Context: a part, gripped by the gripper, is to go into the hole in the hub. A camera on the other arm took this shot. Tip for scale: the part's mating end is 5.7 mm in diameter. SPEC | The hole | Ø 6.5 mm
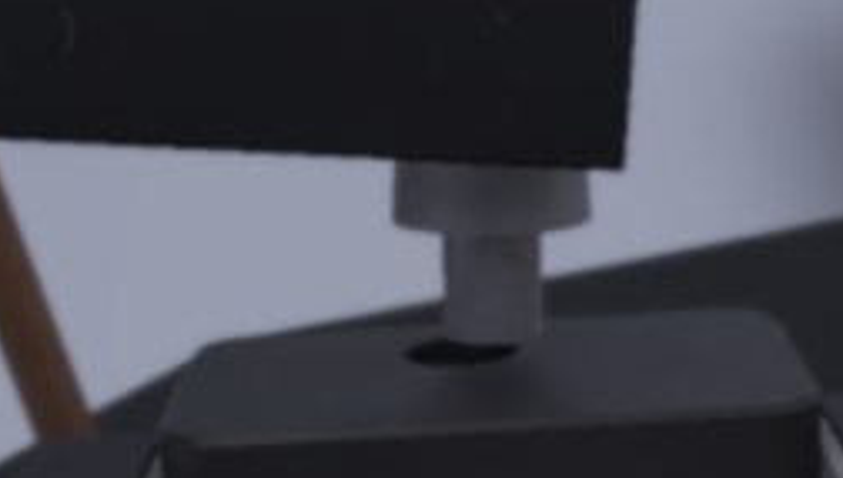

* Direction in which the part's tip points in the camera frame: [0.00, 0.97, 0.22]
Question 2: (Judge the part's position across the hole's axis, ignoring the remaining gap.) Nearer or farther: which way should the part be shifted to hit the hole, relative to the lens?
Farther
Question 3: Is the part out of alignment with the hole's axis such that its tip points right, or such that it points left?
Left
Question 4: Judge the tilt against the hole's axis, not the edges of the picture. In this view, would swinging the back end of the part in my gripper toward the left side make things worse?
No
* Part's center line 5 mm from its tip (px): (491, 249)
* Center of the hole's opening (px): (460, 350)
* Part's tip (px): (492, 334)
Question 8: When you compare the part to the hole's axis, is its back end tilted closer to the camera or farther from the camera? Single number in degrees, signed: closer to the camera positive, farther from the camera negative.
-2
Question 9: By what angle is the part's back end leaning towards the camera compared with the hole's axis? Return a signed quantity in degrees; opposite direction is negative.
-2
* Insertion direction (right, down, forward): [0.04, 0.97, 0.26]
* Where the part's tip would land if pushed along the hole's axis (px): (494, 358)
